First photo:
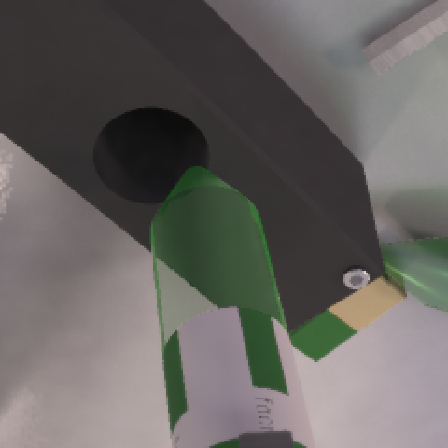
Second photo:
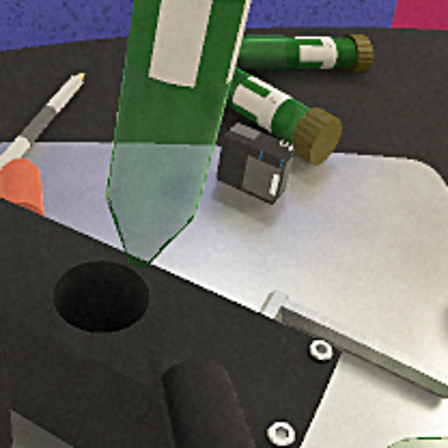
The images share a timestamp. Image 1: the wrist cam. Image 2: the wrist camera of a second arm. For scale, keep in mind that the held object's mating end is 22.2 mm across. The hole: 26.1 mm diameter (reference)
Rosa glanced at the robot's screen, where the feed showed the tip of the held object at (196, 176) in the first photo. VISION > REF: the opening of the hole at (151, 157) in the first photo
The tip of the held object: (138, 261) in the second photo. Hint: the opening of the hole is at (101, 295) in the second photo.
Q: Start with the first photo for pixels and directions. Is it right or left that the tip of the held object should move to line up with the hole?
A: Left
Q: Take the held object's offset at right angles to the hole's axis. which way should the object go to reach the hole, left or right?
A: left
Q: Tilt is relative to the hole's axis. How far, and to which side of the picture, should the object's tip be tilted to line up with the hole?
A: 6° to the right
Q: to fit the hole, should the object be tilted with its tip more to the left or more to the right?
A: right
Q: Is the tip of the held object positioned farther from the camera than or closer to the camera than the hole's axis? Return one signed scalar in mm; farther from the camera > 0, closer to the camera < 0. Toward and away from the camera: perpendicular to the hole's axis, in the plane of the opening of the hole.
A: -1.6
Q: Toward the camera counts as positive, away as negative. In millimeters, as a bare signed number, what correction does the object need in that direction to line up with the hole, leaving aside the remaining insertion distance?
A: -1.6
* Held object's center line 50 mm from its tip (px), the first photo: (223, 331)
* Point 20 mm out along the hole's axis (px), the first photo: (146, 208)
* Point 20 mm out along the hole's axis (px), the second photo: (102, 240)
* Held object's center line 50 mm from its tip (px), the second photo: (174, 88)
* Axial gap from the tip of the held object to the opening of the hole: 9.4 mm
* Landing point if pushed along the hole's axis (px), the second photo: (136, 286)
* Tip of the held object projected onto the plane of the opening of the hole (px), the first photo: (197, 154)
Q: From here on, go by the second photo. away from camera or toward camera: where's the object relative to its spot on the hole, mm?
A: away from camera, 4.0 mm
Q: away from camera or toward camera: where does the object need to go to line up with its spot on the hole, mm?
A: toward camera, 4.0 mm
